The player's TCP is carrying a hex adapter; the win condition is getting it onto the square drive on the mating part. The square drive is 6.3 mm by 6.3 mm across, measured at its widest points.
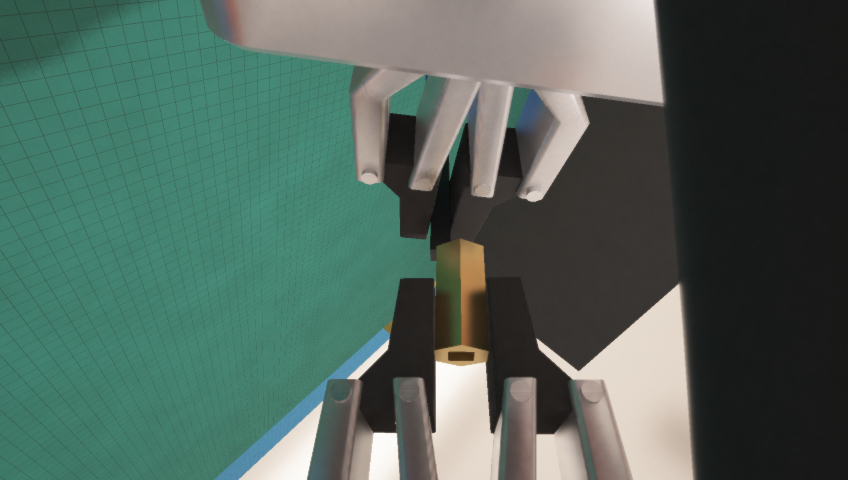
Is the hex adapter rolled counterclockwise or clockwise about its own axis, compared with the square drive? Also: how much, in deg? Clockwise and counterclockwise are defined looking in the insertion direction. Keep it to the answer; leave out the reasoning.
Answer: 1° counterclockwise
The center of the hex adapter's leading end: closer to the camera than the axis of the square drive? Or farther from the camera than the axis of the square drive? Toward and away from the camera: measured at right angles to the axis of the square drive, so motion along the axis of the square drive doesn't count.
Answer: closer
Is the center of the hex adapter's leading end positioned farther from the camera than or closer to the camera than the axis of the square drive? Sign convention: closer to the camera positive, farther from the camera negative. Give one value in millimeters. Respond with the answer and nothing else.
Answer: 3.4
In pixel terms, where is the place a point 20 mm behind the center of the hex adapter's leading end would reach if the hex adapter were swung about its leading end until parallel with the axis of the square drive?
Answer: (461, 313)
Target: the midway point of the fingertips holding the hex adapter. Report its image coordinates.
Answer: (459, 297)
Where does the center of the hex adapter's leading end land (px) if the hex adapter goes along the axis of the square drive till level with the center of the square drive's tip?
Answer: (459, 248)
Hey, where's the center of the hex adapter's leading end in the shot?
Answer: (459, 252)
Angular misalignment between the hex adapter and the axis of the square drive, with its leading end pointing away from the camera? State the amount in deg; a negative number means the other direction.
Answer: -1
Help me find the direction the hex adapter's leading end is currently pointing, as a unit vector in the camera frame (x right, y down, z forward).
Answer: [0.03, -0.82, 0.57]
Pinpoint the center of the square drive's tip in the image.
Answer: (440, 255)
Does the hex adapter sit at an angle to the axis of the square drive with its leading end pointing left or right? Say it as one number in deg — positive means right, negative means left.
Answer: 1
